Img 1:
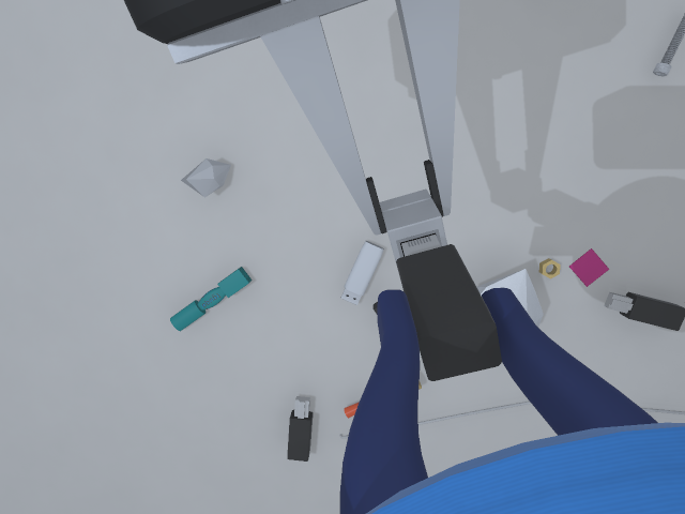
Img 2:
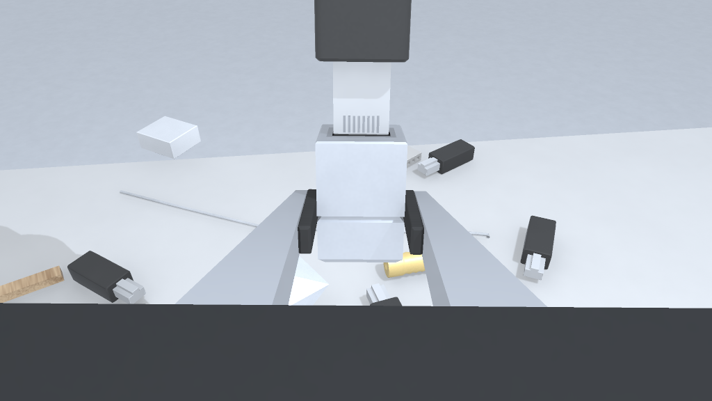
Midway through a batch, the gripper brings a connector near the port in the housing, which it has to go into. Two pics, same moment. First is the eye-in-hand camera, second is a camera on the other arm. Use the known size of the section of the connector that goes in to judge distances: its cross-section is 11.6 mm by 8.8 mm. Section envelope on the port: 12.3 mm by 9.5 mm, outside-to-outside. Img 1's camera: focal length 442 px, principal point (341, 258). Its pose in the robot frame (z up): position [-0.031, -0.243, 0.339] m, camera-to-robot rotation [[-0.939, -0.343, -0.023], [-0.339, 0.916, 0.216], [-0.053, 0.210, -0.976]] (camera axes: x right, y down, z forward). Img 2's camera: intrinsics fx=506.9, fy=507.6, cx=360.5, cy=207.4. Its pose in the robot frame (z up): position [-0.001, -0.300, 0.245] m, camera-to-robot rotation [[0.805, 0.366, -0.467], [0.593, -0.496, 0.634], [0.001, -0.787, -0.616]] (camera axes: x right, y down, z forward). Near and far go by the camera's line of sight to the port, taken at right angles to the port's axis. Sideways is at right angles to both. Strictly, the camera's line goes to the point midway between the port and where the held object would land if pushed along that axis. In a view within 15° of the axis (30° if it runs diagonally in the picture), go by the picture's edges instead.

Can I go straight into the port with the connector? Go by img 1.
Yes. It's lined up and straight, so push it straight in.
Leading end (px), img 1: (420, 247)
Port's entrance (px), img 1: (419, 246)
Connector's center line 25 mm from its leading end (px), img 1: (435, 286)
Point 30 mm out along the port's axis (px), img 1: (439, 296)
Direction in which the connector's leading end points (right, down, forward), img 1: [-0.02, -0.48, 0.87]
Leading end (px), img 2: (361, 131)
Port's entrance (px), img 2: (361, 132)
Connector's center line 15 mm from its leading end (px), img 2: (362, 59)
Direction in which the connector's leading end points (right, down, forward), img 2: [-0.01, 0.94, 0.35]
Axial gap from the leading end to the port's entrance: 0.2 mm
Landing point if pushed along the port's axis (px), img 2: (361, 132)
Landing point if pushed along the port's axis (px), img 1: (420, 246)
